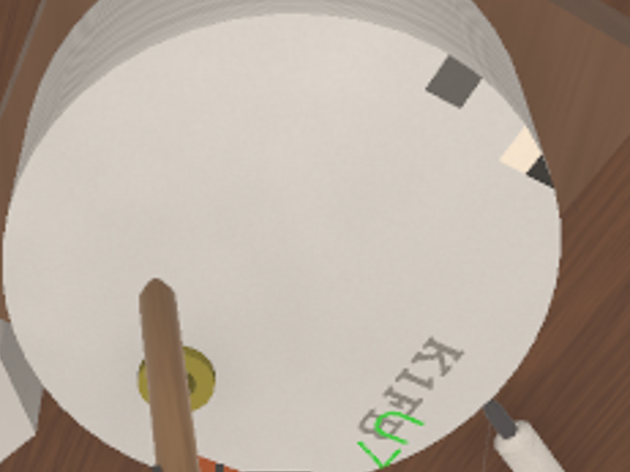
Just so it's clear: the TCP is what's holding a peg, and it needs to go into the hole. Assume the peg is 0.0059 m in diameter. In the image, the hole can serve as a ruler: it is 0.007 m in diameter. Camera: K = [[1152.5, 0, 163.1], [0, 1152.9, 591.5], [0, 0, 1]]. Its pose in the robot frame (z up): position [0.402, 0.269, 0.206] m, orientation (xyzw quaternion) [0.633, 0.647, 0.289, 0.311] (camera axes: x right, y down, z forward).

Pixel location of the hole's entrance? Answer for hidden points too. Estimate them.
[176, 384]
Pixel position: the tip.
[155, 285]
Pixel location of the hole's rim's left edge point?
[156, 383]
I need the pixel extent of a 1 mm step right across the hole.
5.7
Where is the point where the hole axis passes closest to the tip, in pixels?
[175, 398]
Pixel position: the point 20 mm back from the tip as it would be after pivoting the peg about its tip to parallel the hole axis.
[149, 366]
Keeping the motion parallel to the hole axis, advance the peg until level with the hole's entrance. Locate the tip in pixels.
[156, 272]
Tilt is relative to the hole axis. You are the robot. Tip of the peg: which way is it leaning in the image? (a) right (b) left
b
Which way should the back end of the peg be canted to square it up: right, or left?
It should be canted left.
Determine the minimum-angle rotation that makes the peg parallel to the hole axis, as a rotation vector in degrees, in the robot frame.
[7, -1, 0]
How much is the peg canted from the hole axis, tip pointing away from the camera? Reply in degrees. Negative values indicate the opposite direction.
-1
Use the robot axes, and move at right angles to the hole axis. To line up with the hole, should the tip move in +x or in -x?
+x
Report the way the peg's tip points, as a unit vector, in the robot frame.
[-0.02, -0.12, -0.99]
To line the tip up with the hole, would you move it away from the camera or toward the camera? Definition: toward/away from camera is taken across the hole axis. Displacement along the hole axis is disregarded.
Away
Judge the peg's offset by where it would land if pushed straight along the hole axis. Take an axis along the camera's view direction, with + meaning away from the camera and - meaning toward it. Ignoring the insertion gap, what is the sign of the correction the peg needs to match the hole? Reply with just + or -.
+
